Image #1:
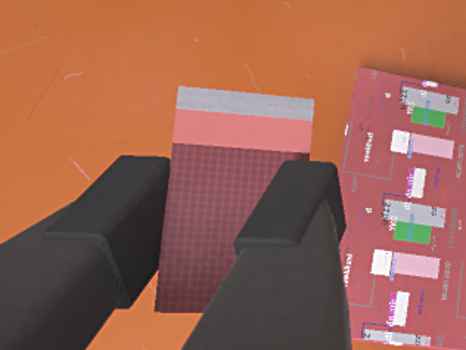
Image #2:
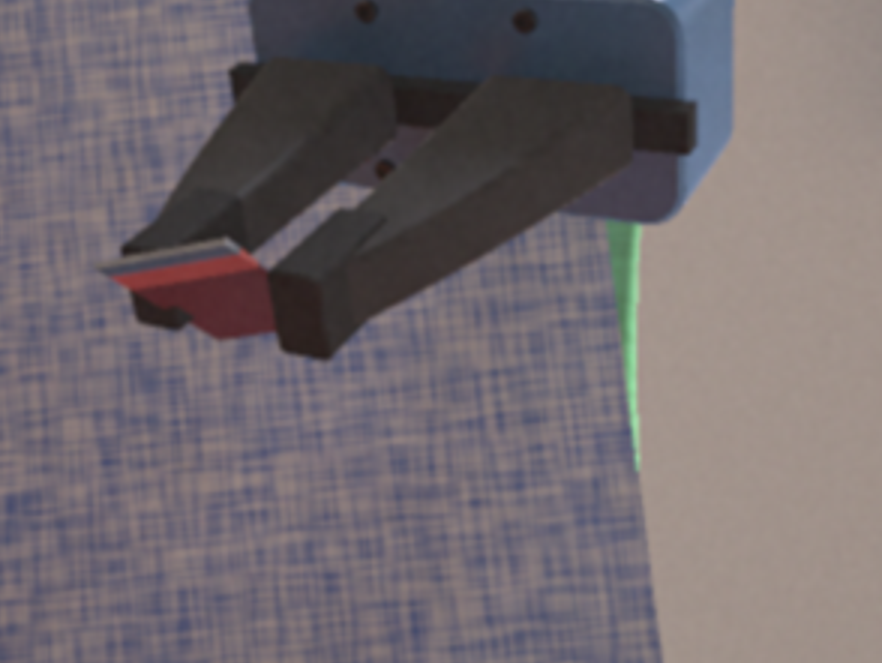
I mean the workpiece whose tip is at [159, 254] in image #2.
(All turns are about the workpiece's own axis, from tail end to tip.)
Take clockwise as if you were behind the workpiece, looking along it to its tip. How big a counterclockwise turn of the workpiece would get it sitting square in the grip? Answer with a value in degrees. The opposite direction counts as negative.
18

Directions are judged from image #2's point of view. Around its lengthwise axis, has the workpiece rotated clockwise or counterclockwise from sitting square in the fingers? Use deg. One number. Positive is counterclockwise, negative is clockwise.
18

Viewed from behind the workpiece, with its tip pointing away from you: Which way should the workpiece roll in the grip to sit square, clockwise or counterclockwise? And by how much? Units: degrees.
18 deg counterclockwise

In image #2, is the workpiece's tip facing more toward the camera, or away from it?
toward

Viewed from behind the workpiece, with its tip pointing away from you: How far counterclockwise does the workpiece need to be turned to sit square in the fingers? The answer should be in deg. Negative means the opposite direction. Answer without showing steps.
18
